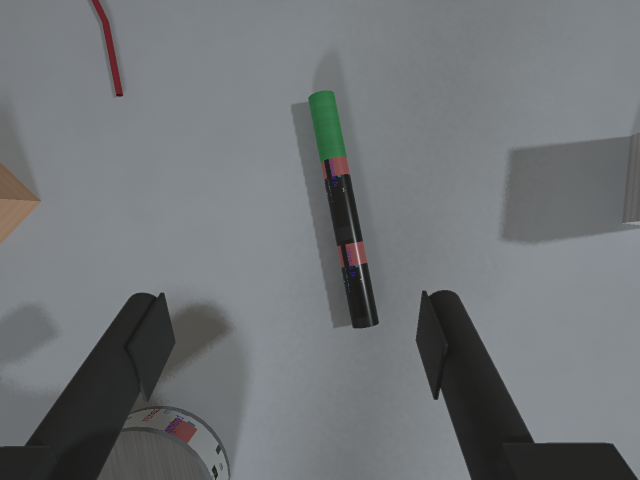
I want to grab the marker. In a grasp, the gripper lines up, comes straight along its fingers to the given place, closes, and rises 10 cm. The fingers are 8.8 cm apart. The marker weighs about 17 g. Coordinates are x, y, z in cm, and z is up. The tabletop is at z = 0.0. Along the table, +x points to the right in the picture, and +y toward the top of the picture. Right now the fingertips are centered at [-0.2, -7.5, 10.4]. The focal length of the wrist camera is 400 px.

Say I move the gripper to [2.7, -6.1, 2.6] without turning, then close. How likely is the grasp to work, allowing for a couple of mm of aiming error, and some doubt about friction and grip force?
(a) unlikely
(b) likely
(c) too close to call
a

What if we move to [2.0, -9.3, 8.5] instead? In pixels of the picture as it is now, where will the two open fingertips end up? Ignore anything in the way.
[242, 355] and [462, 354]

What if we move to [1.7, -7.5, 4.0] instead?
[255, 298] and [426, 297]
